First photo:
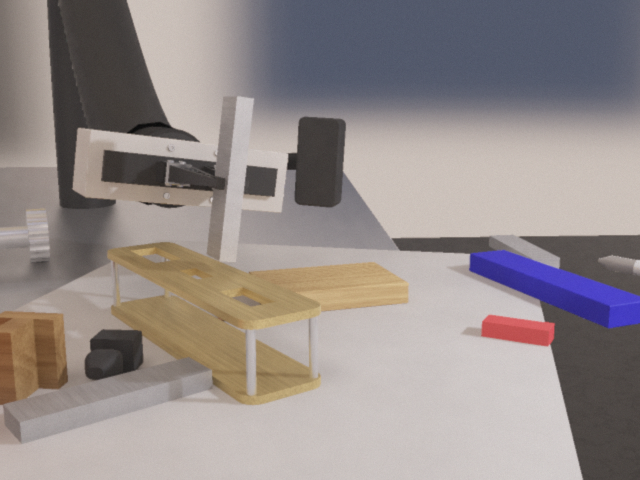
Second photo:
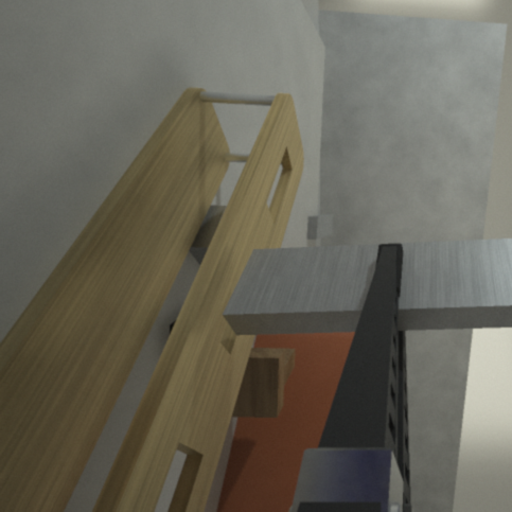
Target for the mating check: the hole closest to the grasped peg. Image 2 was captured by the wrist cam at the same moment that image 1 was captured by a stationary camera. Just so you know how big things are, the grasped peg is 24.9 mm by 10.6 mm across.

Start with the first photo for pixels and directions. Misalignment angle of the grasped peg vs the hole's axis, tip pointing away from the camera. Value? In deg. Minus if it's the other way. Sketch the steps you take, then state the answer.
If it were straight, the grasped peg would be seen about 77° from end-on
It's seen about 81° from end-on
Its back end leans 81 - 77 = 4° away from the camera, so its tip points toward the camera
Answer: -4

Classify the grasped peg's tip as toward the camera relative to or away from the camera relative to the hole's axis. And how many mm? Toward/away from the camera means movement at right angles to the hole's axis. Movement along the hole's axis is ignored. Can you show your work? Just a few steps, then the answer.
The first photo: tip at [220, 258], hole at [196, 273]
The second photo: tip at [245, 290], hole at [237, 312]
Let g be the gap along the axis, d the offset away from the first photo's camera, and s the offset to the right in the first photo
s ≈ 15.2 mm
In the first photo it looks 8.9 mm out along the axis: 0.97 g + 0.25 d = 8.9
In the second photo it looks -6.7 mm across the axis (down is positive): 0.63 d - 0.78 s = -6.7
Solving: g = 7.1 mm, d = 8.2 mm
Answer: away, 8.2 mm

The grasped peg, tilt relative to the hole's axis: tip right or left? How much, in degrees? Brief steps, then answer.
Tip at [220, 258]
50 mm back along its center line: [229, 178]
If it were straight, that would be at [218, 178]
The difference has a component of 11.0 px right
At about 1.64 px/mm, that's 11.0 / 1.64 = 6.7 mm
Its back end leans asin(6.7 / 50) = 8° that way, so its tip points left
Answer: left, 8 deg

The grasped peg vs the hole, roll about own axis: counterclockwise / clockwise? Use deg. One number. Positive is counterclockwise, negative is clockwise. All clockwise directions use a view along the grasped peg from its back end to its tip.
-9
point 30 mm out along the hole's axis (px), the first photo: [194, 225]
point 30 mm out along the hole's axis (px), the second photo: [325, 314]
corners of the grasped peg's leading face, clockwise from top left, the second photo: [253, 249], [264, 270], [236, 335], [222, 314]
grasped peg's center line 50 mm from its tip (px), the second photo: [403, 284]
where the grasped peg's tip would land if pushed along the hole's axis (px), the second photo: [222, 289]
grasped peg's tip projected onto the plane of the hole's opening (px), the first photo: [221, 269]

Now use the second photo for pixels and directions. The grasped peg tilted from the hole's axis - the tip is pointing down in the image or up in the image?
down

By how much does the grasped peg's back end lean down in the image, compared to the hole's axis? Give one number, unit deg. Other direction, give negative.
-3
